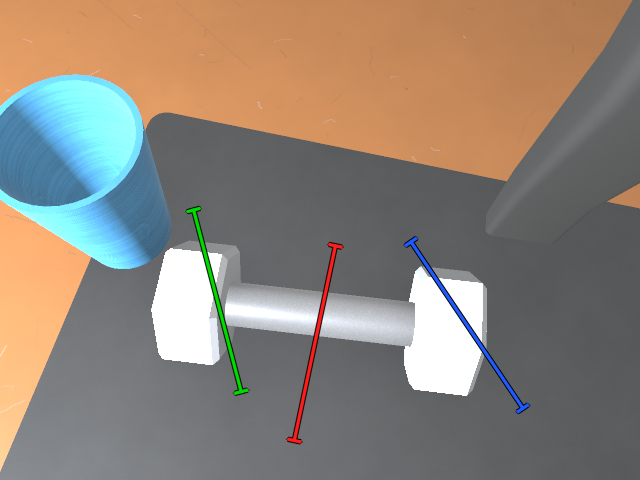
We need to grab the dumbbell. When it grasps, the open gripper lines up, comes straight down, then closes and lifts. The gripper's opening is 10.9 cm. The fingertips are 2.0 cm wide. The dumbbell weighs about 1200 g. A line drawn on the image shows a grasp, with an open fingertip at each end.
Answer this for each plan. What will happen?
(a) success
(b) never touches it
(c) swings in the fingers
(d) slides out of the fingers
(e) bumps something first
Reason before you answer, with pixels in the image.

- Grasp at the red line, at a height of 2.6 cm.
Open fingertips: (294, 440) and (335, 245)
Way in: clear.
The fingers overlap it by 1.6 cm from their tips.
Width at the pads: 2.4 cm
Once gripped, the pads press on it head-on.
Weight: about 1200 g
Center of mass: (320, 313), 0.0 cm horizontally from the middle of where it's gripped
The pads can hold that.
Answer: a
